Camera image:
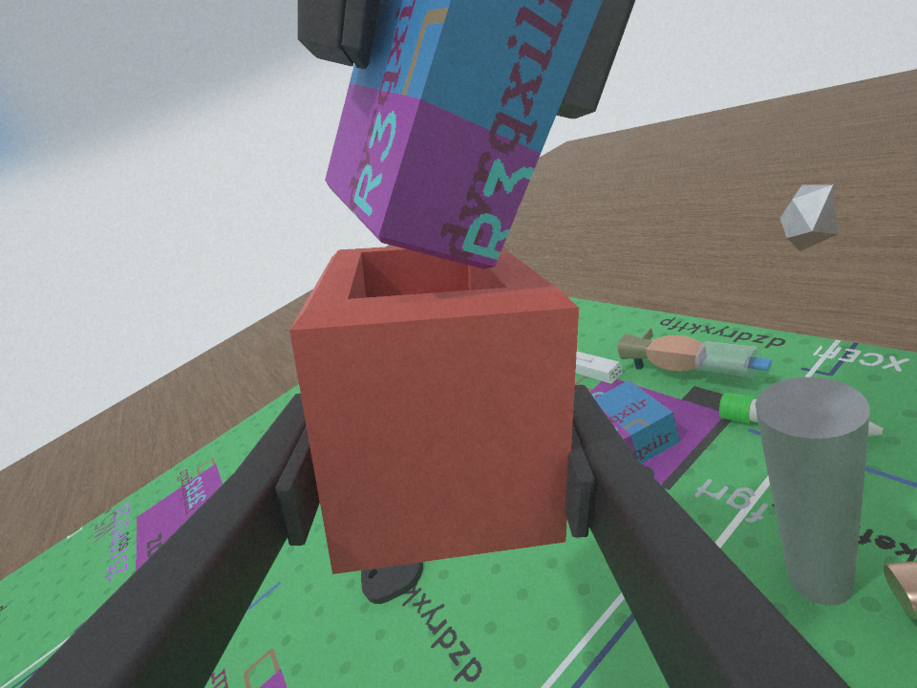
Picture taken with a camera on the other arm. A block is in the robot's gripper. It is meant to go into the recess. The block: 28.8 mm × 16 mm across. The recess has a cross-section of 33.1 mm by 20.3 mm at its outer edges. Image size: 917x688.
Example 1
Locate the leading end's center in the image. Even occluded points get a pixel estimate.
[399, 224]

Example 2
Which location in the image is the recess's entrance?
[420, 266]

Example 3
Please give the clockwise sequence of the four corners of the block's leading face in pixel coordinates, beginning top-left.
[329, 188], [411, 213], [484, 269], [381, 242]

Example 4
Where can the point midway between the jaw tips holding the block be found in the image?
[450, 83]

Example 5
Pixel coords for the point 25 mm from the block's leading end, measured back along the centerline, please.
[461, 32]

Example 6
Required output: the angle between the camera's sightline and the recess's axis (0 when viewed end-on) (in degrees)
78 degrees

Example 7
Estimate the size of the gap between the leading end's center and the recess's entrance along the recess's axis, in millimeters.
7.3 mm

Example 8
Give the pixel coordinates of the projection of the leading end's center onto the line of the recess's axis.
[417, 219]

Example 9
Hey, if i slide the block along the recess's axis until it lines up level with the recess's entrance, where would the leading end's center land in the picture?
[403, 275]

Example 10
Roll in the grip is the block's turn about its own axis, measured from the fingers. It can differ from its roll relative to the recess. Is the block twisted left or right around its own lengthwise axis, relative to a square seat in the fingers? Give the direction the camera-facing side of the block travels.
right

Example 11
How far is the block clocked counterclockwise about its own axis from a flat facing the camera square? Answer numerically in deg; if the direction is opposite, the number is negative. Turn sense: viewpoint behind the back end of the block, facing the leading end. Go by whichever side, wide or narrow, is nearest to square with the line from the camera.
23

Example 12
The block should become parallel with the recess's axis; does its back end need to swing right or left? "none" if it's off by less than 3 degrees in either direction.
left

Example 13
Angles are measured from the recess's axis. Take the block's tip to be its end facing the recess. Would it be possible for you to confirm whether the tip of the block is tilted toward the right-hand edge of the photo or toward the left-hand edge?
It is tilted toward the left-hand edge.

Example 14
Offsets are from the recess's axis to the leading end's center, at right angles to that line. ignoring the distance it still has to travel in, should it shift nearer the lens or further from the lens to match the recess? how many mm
further from the lens, 5.5 mm

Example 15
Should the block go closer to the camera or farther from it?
Farther

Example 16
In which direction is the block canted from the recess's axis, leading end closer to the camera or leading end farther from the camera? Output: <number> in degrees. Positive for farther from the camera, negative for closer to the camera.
3

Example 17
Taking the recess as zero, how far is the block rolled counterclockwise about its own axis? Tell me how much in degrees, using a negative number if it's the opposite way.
19
